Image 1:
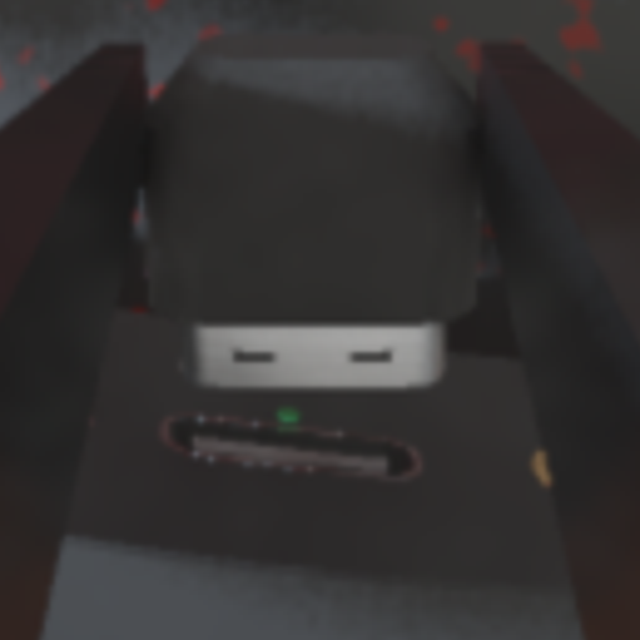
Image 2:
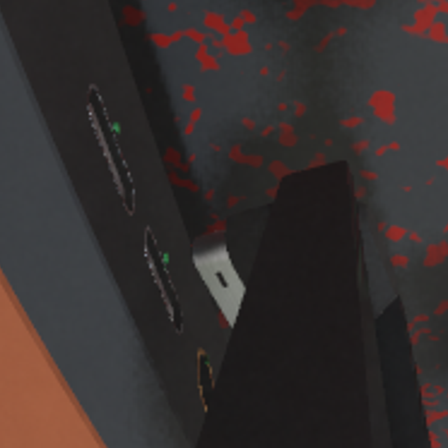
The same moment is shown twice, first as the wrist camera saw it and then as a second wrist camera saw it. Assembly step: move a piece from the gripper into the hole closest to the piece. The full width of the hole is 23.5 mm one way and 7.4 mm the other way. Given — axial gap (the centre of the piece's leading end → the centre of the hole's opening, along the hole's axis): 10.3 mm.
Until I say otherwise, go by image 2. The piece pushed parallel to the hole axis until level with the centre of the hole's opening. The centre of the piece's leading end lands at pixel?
(163,298)

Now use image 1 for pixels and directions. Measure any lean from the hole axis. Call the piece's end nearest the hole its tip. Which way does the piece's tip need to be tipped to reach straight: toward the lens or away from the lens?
Toward the lens, by 6°.

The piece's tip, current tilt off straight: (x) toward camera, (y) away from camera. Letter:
y

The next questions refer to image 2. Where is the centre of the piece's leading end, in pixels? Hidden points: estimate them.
(218,289)

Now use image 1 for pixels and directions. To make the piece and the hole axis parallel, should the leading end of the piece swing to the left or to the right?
left

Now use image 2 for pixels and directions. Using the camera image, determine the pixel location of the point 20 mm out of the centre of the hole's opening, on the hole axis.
(270,264)

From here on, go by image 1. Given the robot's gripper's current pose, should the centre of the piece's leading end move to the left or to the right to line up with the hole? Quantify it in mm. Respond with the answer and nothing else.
left, 1 mm

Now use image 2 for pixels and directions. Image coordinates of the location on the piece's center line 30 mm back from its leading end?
(380,252)

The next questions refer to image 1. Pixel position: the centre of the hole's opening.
(292,447)

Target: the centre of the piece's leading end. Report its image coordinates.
(312,369)

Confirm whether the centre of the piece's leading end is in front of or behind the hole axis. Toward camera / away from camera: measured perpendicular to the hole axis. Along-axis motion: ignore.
in front

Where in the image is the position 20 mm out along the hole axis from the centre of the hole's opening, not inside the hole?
(328,254)

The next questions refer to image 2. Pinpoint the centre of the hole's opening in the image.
(164,282)

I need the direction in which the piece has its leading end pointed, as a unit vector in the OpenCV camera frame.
[-0.95, 0.22, 0.21]

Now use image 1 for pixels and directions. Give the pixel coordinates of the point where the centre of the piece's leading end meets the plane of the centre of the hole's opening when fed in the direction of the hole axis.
(293,467)
